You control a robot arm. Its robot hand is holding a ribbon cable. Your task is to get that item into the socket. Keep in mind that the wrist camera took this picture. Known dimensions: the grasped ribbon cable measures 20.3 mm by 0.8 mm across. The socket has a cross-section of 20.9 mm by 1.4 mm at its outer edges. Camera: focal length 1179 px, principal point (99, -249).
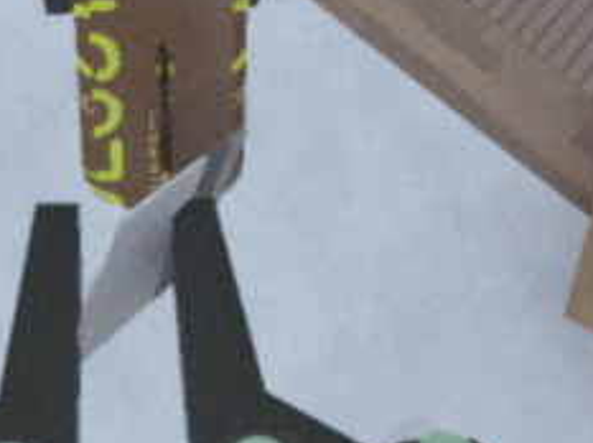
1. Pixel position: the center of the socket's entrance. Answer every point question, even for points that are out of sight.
(165, 111)
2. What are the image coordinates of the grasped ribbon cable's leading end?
(217, 197)
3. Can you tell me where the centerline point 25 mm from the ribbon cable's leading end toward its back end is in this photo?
(106, 288)
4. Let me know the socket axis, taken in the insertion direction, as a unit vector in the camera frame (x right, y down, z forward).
[-0.02, -0.41, 0.91]
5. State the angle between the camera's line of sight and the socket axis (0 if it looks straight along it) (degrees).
41.2 deg
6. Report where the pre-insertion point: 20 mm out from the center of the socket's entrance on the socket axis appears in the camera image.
(177, 231)
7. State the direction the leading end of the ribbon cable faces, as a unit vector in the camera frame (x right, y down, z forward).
[0.54, -0.06, 0.84]
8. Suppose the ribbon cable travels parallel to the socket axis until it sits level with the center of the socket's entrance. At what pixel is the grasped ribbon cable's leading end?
(207, 129)
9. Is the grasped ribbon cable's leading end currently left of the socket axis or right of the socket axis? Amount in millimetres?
Right, 5.1 mm
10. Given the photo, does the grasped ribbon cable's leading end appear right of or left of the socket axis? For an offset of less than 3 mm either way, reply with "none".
Right
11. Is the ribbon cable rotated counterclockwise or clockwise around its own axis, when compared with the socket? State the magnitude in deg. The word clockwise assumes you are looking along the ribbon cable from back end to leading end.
Clockwise, 17.2 deg
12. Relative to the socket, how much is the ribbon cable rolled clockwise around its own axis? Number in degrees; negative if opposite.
17.2
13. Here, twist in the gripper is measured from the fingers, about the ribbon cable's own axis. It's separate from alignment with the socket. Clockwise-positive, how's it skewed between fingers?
+23.4°
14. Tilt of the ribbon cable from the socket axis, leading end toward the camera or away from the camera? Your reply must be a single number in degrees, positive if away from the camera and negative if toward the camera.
24.4
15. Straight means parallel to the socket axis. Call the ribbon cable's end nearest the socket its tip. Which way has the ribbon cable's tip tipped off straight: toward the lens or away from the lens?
Away from the lens, by 24.4°.
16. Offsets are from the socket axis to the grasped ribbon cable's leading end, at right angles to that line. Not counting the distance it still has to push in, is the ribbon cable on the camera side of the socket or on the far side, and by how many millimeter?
On the far side, 3.8 mm.
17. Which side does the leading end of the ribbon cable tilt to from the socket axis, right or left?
Right
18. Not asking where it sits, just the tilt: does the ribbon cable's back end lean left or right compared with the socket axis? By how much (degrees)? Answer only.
Left, 31.2 deg
